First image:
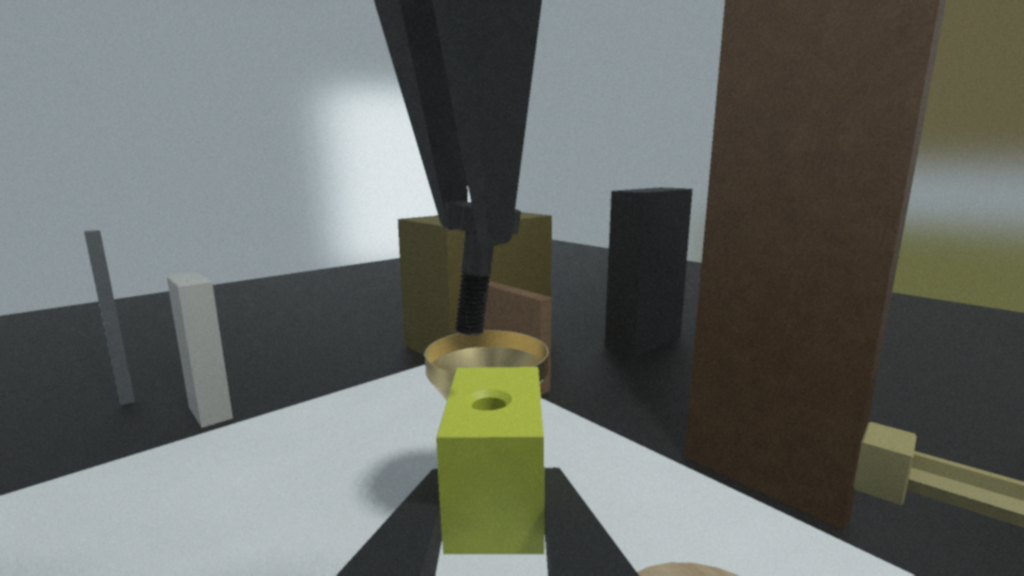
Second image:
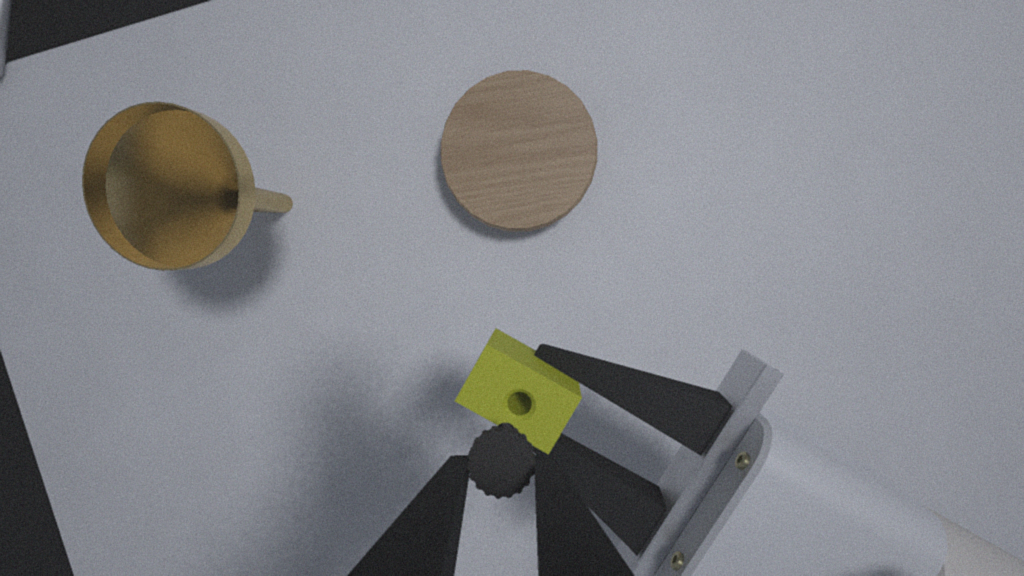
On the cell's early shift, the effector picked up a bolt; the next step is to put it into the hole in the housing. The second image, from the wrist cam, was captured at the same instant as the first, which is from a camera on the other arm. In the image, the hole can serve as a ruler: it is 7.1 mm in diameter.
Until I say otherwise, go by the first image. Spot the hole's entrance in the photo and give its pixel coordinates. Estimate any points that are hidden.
(488, 399)
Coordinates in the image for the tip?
(469, 331)
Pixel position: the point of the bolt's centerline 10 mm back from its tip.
(474, 282)
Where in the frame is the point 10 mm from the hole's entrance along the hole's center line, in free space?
(487, 353)
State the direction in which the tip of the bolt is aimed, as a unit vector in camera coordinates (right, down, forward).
[-0.13, 0.97, 0.23]
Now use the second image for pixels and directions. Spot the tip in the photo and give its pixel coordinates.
(505, 433)
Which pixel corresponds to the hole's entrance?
(519, 405)
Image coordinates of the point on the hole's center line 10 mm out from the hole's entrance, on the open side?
(516, 417)
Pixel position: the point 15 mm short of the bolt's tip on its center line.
(503, 450)
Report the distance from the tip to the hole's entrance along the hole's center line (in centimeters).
1.45
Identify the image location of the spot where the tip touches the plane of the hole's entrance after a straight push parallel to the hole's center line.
(510, 413)
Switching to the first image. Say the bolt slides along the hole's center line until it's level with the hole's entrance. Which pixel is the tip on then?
(472, 397)
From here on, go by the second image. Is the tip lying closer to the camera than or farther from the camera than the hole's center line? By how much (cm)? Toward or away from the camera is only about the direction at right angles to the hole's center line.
0.30 cm farther
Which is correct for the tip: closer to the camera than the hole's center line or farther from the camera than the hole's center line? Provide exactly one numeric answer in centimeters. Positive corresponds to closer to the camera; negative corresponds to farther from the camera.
-0.30
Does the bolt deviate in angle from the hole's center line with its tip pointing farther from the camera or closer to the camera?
Farther
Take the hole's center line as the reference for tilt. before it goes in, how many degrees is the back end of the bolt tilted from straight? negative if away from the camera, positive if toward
+8°
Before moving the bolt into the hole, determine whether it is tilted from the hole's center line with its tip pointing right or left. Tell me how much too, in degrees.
1° left
